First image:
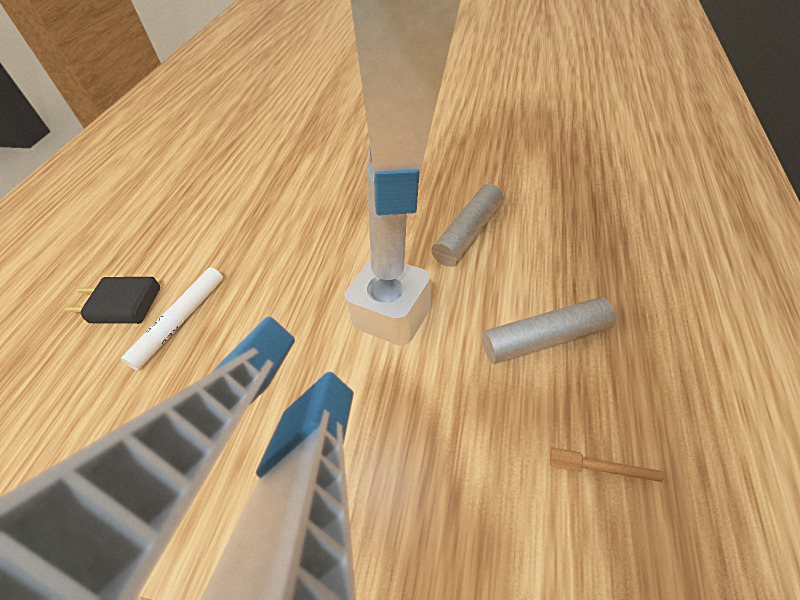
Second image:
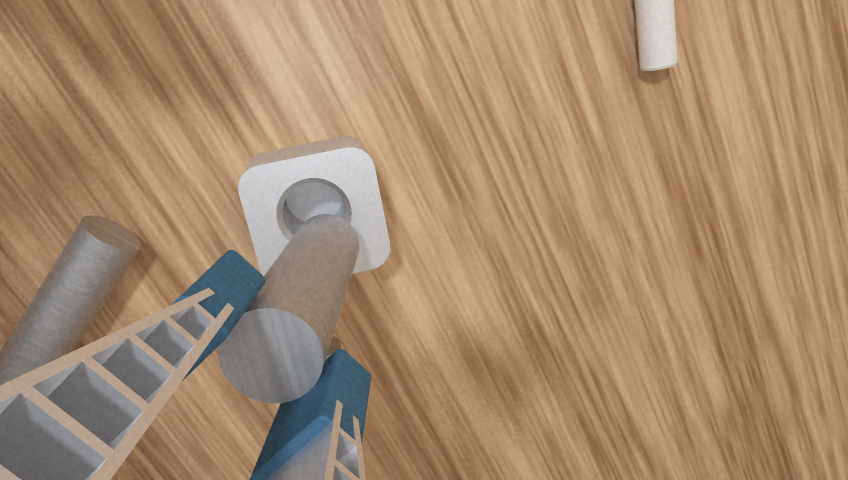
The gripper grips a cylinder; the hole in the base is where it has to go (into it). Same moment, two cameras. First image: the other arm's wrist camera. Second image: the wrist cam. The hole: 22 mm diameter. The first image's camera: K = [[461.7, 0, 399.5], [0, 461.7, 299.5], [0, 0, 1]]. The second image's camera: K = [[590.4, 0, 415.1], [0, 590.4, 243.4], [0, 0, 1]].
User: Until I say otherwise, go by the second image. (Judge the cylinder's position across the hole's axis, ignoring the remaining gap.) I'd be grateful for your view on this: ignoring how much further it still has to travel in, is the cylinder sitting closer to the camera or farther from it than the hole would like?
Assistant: farther
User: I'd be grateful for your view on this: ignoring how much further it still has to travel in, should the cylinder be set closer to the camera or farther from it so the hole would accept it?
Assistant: closer
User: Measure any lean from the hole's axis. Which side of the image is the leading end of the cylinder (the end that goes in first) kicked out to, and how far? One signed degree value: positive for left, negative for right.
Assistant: -9°
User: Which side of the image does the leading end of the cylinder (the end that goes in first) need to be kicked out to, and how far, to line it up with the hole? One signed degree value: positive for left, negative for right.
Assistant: 9°
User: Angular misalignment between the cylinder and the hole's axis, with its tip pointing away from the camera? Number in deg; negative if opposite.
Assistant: 1
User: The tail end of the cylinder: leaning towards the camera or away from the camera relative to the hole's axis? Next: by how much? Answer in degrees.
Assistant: Towards, 1°
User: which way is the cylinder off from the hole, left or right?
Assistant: right
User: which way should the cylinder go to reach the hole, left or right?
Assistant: left
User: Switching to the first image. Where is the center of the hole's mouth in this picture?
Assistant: (386, 287)
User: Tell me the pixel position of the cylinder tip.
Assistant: (387, 266)
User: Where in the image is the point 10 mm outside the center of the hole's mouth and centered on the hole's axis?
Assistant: (384, 277)
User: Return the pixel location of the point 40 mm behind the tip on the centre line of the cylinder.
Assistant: (387, 224)
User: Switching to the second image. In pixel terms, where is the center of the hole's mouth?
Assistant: (314, 214)
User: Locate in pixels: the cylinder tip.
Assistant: (327, 245)
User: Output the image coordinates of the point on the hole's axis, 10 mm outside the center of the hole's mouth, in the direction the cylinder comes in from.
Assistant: (314, 222)
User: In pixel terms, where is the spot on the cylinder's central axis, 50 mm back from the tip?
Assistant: (299, 301)
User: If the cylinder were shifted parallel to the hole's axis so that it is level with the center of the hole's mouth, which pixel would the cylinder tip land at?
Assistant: (326, 235)
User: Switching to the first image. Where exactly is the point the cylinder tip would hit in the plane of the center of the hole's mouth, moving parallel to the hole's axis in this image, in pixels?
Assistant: (389, 277)
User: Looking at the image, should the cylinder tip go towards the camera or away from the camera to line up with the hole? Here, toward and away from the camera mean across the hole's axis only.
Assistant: Towards
